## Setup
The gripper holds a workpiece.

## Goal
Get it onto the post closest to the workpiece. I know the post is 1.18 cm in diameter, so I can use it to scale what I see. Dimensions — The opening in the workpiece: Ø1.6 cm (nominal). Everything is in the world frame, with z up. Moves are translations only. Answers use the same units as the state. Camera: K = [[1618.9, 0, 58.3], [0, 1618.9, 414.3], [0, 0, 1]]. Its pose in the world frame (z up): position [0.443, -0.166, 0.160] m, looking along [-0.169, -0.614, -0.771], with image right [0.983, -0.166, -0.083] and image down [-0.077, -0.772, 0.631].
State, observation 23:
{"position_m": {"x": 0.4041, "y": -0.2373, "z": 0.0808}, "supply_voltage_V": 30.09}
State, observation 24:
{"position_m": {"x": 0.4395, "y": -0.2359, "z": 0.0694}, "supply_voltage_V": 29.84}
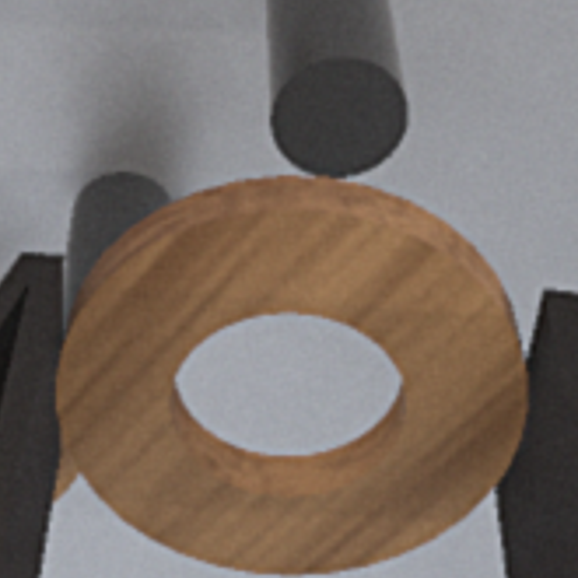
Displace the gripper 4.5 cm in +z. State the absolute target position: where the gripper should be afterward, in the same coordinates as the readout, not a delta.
{"x": 0.4395, "y": -0.2359, "z": 0.1144}

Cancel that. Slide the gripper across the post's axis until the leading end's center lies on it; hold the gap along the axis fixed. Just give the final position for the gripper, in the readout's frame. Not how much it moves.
{"x": 0.4448, "y": -0.2358, "z": 0.0694}
